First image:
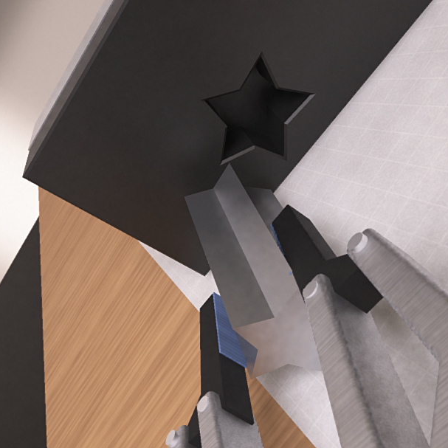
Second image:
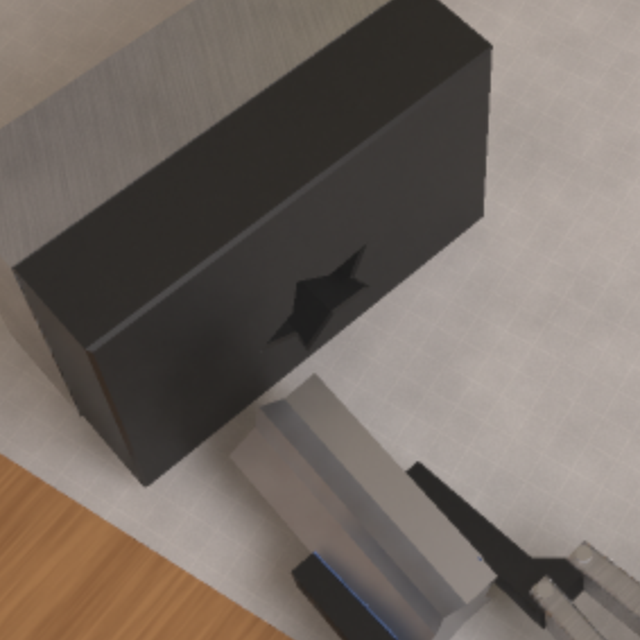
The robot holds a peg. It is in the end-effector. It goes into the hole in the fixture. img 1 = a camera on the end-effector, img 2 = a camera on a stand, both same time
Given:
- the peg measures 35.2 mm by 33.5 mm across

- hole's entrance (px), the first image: [257, 116]
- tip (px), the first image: [227, 205]
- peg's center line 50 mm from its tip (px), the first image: [261, 276]
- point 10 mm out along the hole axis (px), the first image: [263, 123]
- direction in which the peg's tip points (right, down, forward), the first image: [-0.13, -0.57, 0.81]
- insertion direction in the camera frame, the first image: [-0.11, -0.55, 0.83]
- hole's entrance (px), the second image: [321, 303]
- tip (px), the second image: [277, 417]
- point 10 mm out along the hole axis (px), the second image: [342, 324]
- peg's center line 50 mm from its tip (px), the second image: [386, 540]
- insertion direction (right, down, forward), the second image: [-0.68, -0.61, 0.41]
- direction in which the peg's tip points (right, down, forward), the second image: [-0.66, -0.64, 0.39]
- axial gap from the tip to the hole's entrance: 18.2 mm
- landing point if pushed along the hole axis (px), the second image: [240, 376]
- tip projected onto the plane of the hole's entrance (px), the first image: [218, 187]
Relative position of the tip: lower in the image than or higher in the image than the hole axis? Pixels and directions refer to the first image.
lower
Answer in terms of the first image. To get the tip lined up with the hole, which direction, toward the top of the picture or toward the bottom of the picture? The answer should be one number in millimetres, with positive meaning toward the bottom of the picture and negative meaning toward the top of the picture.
-30.4
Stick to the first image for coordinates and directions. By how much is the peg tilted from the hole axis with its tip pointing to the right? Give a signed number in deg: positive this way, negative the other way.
-1
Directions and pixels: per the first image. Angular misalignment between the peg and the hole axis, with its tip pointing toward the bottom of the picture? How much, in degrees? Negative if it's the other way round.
-2
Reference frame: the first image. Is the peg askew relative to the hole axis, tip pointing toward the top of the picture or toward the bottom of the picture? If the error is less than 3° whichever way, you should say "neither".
neither
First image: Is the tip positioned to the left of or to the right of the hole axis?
left
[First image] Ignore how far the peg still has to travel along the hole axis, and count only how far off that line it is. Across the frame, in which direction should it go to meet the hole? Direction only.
right
